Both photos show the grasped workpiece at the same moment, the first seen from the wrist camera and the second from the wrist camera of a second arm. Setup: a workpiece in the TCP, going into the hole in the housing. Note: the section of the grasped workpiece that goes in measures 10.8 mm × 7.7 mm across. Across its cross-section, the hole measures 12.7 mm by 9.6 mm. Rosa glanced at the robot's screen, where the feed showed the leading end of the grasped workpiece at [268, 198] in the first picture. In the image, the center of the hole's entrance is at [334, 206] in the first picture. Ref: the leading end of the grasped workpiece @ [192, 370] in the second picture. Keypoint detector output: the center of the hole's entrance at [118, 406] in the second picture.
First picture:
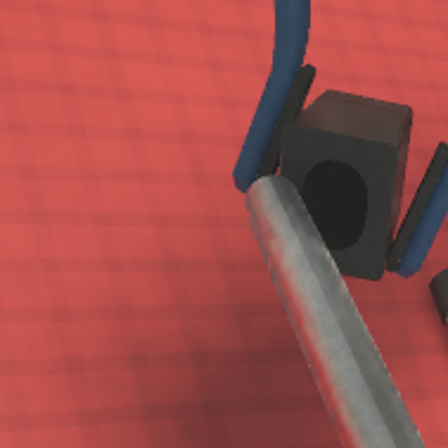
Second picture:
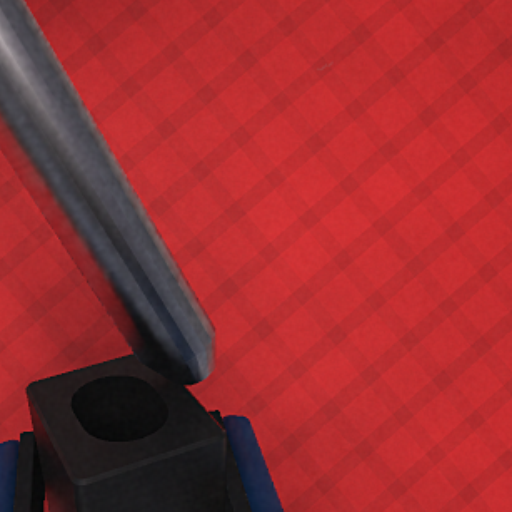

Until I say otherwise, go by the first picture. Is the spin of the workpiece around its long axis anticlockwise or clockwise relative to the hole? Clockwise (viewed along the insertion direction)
Anticlockwise
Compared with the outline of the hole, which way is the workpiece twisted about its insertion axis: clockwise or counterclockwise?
It's twisted counterclockwise.
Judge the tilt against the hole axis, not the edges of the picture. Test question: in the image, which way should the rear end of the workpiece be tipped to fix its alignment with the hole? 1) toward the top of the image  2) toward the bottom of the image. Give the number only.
1
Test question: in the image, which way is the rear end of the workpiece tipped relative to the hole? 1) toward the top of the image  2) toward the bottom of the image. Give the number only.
2
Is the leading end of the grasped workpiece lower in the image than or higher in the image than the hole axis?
Higher
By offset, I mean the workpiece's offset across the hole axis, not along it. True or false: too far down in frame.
False
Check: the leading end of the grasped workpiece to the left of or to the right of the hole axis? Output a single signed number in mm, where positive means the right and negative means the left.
-9.1
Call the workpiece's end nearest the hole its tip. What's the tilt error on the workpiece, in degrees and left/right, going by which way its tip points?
19.4° left
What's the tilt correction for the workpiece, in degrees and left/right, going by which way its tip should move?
19.4° right
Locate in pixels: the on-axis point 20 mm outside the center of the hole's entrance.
[316, 237]
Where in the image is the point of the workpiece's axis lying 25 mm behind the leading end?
[311, 290]
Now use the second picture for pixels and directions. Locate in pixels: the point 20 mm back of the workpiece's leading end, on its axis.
[98, 219]
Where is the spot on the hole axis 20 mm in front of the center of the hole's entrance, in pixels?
[99, 232]
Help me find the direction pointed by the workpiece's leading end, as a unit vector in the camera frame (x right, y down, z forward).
[0.51, 0.76, 0.41]
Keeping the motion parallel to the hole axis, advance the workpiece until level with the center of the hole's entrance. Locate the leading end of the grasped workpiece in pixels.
[192, 381]
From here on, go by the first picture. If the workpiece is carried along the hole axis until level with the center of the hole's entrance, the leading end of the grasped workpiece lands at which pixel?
[270, 196]
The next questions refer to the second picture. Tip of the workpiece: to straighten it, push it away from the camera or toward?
Away
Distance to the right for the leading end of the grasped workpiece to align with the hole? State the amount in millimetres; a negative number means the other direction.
-8.4
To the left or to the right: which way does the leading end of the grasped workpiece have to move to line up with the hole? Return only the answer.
Left
